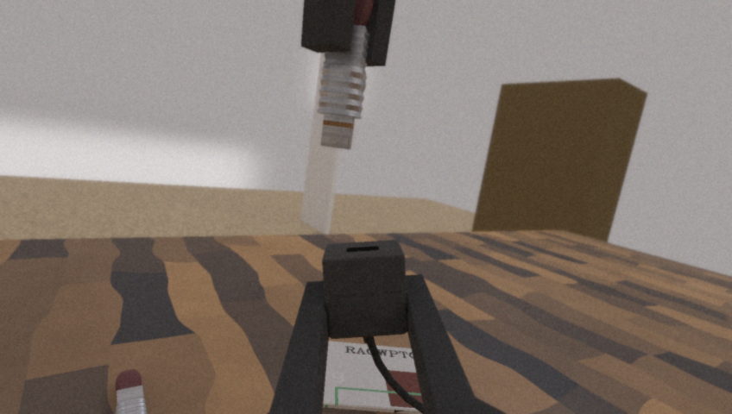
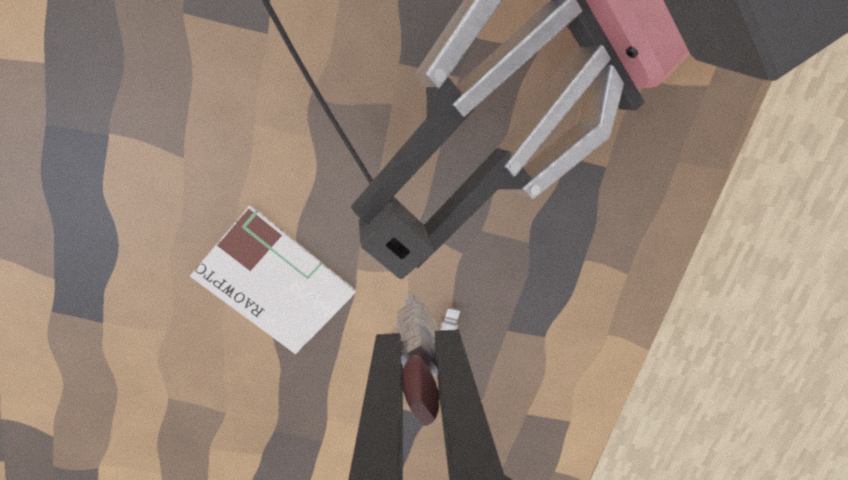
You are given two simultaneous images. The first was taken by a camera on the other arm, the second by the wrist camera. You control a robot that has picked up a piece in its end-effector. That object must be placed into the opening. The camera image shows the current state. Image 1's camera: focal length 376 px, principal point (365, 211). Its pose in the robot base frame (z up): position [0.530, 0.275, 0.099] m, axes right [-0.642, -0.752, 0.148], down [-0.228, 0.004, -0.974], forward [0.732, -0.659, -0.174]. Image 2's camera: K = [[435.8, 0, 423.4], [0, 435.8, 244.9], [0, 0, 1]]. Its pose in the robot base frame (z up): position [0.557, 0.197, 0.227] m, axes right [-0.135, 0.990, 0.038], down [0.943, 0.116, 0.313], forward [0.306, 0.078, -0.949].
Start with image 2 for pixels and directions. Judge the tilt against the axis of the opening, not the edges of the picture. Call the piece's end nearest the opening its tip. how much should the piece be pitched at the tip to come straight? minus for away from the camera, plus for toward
+10°
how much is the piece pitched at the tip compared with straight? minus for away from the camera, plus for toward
-10°
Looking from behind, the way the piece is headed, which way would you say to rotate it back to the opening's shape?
Counterclockwise.
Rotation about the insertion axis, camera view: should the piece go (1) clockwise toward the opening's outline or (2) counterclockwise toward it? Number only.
2
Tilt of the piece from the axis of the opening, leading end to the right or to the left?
right
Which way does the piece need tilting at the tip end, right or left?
Left
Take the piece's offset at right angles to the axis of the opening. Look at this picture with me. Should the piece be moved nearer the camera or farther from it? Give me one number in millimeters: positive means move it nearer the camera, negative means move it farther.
+6.3 mm
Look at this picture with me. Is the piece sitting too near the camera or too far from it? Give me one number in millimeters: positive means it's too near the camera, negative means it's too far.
-6.3 mm
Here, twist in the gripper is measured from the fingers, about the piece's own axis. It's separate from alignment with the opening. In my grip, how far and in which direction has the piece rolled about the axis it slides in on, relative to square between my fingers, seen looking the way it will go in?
29° counterclockwise
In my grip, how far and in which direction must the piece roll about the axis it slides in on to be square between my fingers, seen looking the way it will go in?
29° clockwise
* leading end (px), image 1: (335, 147)
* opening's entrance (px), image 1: (362, 249)
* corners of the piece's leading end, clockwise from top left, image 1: (320, 145), (324, 146), (350, 149), (347, 149)
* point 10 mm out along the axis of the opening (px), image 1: (360, 216)
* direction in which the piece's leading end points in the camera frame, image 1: [-0.13, 0.98, 0.17]
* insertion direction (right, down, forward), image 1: [0.06, 0.98, 0.16]
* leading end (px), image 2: (416, 306)
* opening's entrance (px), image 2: (398, 248)
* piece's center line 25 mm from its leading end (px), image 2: (418, 348)
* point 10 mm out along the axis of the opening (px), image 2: (401, 261)
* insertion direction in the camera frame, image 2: [-0.17, -0.46, 0.87]
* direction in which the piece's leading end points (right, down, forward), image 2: [-0.04, -0.33, 0.94]
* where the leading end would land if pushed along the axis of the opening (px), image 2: (404, 261)
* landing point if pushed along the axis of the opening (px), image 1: (343, 248)
